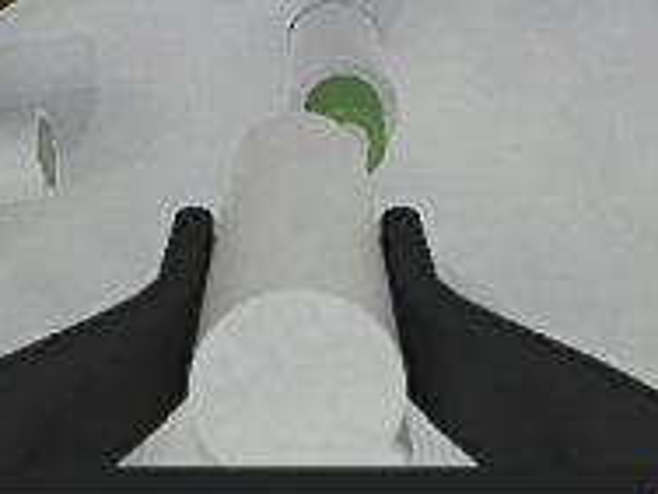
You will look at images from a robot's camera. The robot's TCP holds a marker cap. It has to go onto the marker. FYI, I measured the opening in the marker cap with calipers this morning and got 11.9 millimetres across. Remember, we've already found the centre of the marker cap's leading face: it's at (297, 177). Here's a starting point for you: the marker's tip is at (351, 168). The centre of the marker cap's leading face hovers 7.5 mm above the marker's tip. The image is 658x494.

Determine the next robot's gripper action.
Move the marker cap 6 mm right and 2 mm to the far side. Then slide it straight on.

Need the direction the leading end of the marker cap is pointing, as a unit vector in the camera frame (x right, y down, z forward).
[0.00, -0.23, 0.97]

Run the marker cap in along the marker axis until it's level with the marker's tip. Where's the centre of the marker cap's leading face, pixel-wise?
(297, 158)

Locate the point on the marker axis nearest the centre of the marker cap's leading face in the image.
(353, 188)
